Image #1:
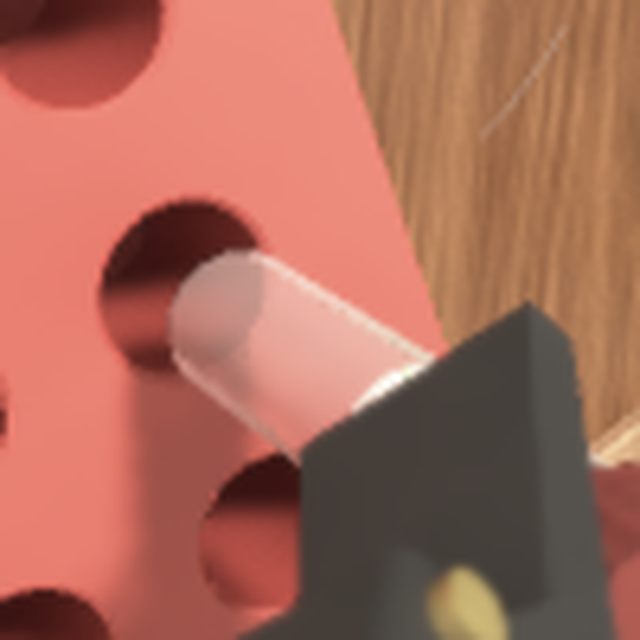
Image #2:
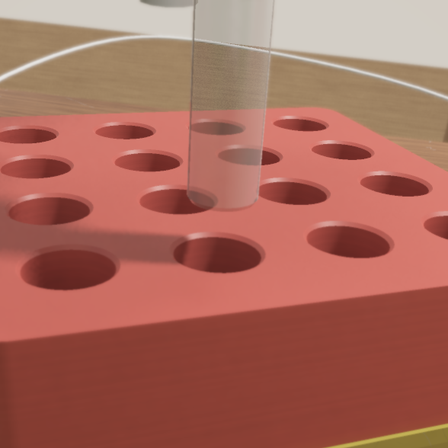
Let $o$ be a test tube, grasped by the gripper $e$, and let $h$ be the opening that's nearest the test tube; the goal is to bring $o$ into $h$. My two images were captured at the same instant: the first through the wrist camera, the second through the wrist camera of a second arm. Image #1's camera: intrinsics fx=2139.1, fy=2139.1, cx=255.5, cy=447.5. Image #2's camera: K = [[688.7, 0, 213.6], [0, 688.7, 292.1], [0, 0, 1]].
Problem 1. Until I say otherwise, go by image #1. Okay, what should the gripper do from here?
It's lined up and straight, so guide it straight in.
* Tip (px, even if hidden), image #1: (232, 320)
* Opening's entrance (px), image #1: (187, 292)
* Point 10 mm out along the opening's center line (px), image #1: (227, 320)
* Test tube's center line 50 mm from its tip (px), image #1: (501, 507)
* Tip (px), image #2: (222, 199)
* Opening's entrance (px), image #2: (217, 251)
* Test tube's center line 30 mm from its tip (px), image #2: (232, 36)
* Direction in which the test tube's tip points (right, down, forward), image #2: [-0.05, 0.88, 0.48]
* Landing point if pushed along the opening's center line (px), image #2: (219, 251)
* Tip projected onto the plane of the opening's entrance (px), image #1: (188, 288)

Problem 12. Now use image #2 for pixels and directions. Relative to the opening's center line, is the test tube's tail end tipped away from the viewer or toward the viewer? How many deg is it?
0 deg
